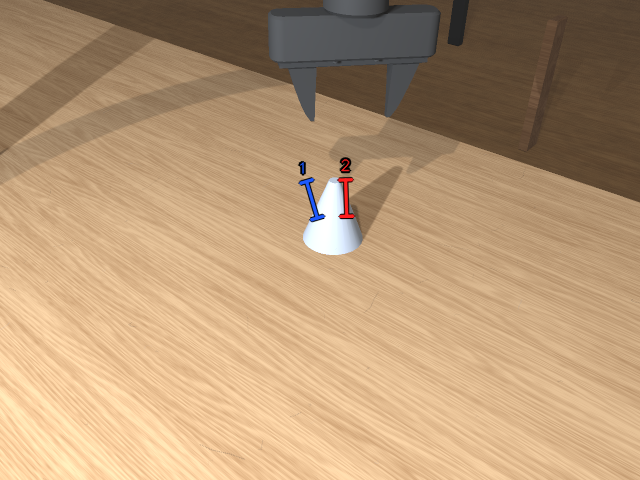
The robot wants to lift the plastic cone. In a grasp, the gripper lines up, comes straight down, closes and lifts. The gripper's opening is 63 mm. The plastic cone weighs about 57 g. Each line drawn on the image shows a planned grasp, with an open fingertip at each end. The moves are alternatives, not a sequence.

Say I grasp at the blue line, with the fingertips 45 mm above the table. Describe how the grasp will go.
The fingers miss it, and close on air.

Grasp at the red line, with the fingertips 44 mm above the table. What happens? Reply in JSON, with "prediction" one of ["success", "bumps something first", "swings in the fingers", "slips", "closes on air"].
{"prediction": "slips"}
